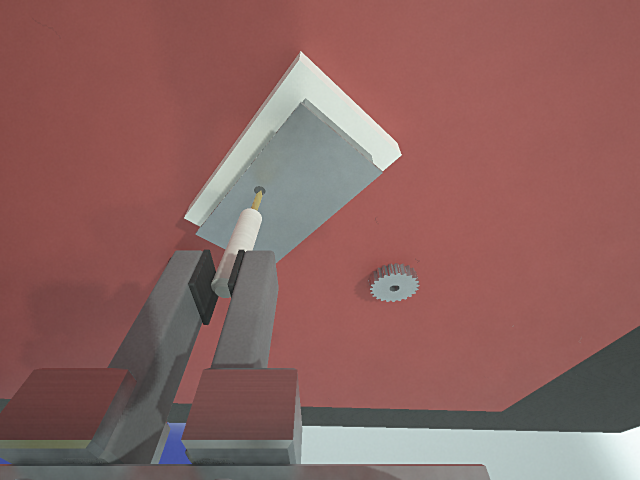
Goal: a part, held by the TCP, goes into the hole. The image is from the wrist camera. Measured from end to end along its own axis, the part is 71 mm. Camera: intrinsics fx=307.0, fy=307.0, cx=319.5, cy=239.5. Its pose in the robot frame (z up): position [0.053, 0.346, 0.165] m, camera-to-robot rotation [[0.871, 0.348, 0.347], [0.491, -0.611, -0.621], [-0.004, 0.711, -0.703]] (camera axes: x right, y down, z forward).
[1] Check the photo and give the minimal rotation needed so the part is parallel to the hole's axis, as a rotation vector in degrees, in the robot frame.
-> [5, 5, 0]
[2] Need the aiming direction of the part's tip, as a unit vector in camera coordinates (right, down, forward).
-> [0.03, -0.62, 0.78]
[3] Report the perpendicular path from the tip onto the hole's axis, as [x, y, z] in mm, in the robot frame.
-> [-0.2, -2.2, 0.0]
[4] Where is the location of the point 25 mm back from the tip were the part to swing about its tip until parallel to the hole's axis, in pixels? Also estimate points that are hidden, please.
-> x=253, y=222
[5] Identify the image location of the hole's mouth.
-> x=259, y=190
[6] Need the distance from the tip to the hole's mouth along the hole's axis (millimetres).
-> 3
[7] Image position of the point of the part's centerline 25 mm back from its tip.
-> x=251, y=217
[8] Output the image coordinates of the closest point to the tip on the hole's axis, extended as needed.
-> x=259, y=193
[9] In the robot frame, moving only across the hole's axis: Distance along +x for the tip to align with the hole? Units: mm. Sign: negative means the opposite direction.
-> 0
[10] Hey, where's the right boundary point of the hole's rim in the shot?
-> x=265, y=192
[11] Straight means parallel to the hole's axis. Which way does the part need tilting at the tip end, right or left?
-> Left
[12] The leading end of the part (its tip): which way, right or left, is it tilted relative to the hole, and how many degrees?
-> Right, 4°
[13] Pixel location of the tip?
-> x=260, y=190
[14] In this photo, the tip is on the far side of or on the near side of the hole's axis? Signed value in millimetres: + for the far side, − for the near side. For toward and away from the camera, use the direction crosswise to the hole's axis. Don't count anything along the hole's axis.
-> -2
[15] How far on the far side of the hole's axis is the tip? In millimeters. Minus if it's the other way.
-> -2
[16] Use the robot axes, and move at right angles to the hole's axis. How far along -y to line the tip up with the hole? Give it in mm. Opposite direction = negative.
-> 2
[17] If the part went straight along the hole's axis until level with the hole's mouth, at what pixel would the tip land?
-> x=261, y=188
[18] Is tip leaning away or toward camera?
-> away
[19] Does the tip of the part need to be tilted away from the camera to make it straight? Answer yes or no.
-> no
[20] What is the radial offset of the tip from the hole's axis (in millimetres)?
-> 2
